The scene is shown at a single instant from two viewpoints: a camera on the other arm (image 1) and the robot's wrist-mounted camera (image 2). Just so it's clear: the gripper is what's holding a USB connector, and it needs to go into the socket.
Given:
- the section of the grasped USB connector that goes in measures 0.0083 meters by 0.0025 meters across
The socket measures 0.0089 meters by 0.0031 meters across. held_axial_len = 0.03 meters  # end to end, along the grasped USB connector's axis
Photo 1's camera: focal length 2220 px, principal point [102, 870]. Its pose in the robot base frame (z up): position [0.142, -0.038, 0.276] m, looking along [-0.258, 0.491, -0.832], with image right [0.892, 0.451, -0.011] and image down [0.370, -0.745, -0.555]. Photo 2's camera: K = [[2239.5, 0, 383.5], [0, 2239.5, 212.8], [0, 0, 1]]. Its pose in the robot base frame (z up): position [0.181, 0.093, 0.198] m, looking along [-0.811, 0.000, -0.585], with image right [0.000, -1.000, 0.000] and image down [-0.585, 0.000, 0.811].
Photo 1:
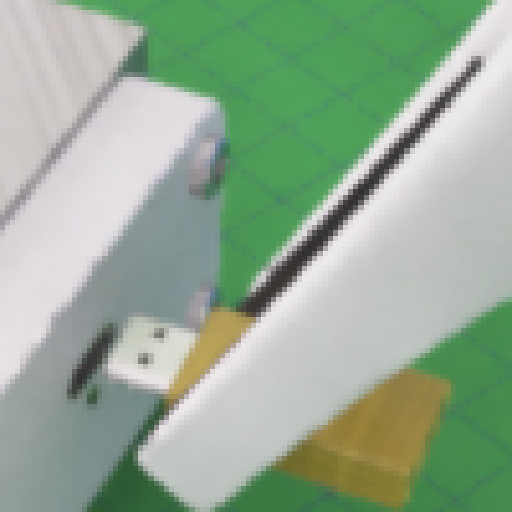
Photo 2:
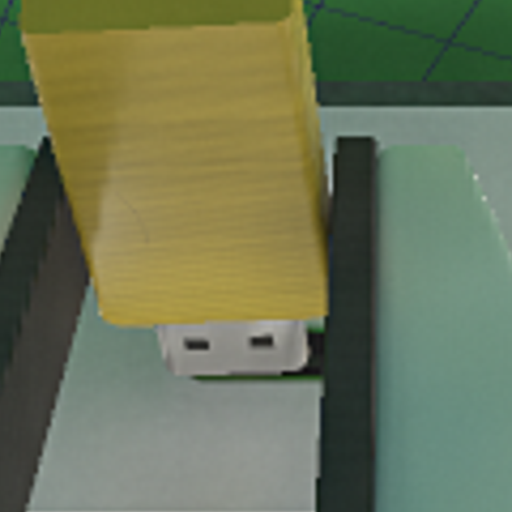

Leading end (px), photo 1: [118, 346]
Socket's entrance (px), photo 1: [91, 361]
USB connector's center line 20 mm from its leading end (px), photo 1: [319, 411]
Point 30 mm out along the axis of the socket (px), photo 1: [385, 464]
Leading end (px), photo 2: [237, 358]
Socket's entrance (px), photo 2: [262, 354]
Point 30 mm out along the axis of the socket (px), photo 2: [234, 17]
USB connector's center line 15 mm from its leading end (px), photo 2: [201, 193]
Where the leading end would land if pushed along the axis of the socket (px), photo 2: [239, 379]
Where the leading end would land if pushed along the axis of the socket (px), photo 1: [97, 338]
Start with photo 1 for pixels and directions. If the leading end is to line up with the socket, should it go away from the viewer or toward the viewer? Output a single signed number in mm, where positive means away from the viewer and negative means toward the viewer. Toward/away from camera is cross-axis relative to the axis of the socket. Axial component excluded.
0.4
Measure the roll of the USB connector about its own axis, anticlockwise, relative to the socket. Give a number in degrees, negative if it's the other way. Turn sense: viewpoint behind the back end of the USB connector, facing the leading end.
0
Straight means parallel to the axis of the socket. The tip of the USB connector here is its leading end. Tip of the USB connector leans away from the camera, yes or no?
No
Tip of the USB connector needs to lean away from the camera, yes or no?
Yes
